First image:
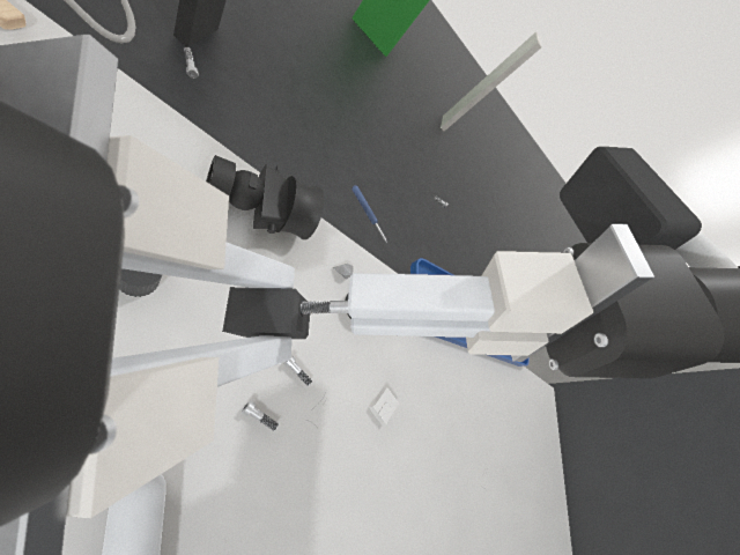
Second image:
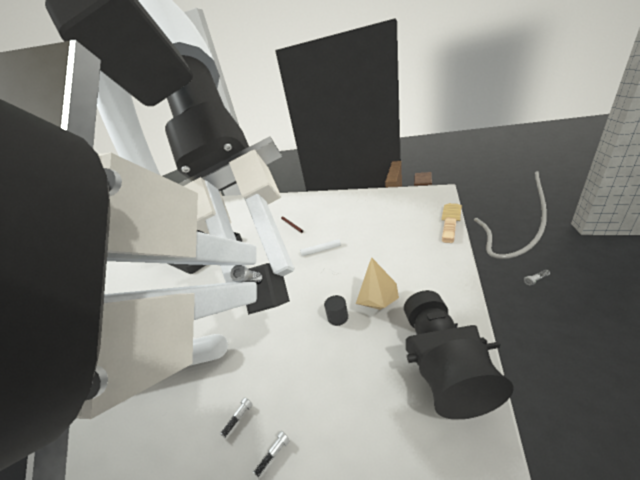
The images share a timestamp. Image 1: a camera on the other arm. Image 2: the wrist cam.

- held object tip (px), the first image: (302, 307)
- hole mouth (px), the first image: (302, 309)
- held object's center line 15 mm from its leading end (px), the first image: (334, 307)
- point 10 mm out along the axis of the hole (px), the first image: (324, 310)
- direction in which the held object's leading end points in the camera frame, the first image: [-1.00, 0.03, 0.08]
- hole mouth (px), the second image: (257, 279)
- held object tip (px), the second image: (257, 277)
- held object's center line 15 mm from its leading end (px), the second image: (247, 275)
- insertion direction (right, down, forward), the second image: [0.13, 0.12, 0.98]
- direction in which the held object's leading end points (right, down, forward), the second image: [0.14, 0.22, 0.97]
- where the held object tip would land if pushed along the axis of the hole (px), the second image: (258, 277)
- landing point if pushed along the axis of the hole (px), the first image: (301, 307)
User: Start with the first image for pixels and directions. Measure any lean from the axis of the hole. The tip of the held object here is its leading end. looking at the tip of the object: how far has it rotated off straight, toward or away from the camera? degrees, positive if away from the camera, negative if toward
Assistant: +5.5°
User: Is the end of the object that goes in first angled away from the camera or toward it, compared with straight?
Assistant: away
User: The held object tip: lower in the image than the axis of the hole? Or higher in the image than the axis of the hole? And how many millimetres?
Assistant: 1.0 mm higher
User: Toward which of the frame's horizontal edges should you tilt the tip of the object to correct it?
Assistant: Toward the top edge
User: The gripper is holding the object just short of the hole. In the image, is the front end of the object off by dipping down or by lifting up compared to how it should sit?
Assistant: down
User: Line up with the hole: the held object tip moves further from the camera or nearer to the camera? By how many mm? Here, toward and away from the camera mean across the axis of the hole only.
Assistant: 1.2 mm further
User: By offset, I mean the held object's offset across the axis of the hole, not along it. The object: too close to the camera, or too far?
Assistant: Too close
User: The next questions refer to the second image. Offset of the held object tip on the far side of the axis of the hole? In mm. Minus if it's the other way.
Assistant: -0.5
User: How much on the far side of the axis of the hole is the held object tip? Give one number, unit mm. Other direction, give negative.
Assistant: -0.5
